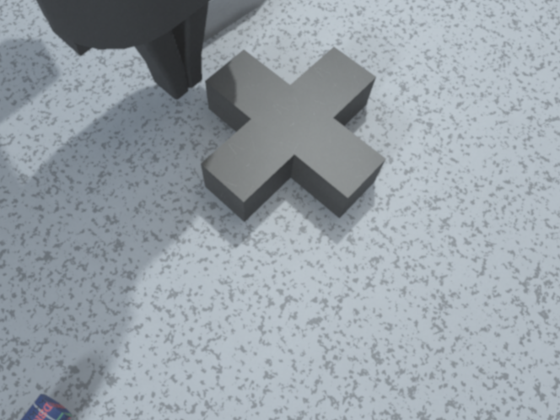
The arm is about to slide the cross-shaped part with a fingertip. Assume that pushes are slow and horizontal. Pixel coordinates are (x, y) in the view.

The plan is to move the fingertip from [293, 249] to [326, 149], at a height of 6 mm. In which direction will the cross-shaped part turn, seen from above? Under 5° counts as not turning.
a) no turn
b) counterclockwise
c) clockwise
b

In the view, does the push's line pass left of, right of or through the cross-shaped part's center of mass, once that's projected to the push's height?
Right of it

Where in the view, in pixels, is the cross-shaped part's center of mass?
[290, 131]

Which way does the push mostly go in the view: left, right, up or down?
up
